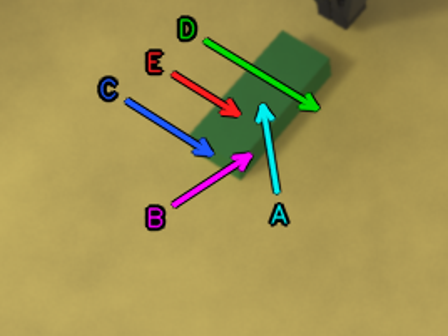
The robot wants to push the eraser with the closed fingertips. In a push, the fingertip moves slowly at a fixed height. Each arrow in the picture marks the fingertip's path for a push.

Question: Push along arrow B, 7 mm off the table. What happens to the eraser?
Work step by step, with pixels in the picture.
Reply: The push goes from (174, 204) to (249, 155).
In the picture, it goes mostly right.
The center of mass is at (261, 104).
The push's line passes below the center of mass.
Pushing right, below the center of mass, turns it counterclockwise.
Answer: It slides, and turns counterclockwise by about 5° (seen from above).
